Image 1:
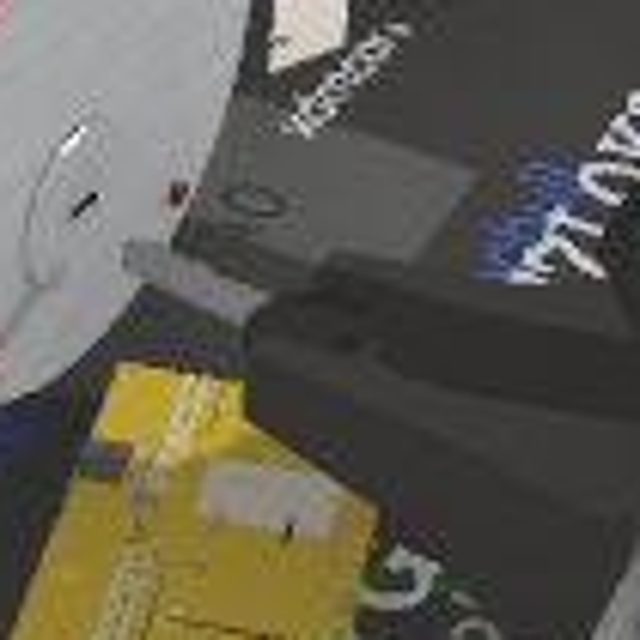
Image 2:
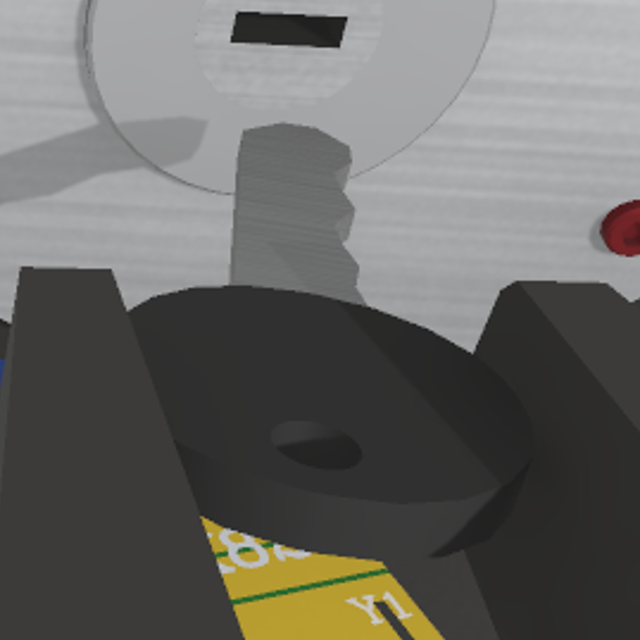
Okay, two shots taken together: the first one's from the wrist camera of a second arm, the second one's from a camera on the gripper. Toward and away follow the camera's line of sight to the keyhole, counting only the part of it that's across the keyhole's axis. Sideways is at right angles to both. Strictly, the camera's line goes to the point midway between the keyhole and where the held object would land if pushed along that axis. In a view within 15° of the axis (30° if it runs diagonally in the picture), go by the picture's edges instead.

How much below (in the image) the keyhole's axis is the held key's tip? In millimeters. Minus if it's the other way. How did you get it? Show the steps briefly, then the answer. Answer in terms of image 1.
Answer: Tip at [127, 247], keyhole at [83, 205]
Gap along the axis ≈ 8.9 mm
Pushed straight in, it lands at [81, 228]
Its miss has a component of 21.7 px down in the image
Scale that way ≈ 6.12 px/mm
Offset = 21.7 / 6.12 = 3.5 mm
Final answer: 3.5

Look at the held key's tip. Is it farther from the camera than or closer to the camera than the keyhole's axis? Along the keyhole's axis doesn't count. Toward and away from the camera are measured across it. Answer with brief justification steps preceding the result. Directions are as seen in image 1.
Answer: Image 1: tip at [127, 247], keyhole at [83, 205]
Image 2: tip at [295, 138], keyhole at [288, 29]
Let g be the gap along the axis, d the offset away from image 1's camera, and s the offset downward in image 1
s ≈ 3.5 mm
In image 1 it looks 9.2 mm out along the axis: 0.9 g + 0.44 d = 9.2
In image 2 it looks 7.3 mm out along the axis: 0.47 g + 0.85 d + 0.23 s = 7.3
Solving: g = 8.9 mm, d = 2.7 mm
Final answer: farther

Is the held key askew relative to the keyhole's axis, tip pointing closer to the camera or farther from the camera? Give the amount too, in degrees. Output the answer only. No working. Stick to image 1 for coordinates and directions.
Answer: 15° farther
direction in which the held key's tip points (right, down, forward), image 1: [-0.73, -0.29, 0.62]
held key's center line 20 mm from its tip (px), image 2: [300, 248]
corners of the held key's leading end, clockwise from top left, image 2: [282, 122], [315, 127], [309, 154], [276, 149]
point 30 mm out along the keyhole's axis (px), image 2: [392, 247]
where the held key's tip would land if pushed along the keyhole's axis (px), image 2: [272, 82]
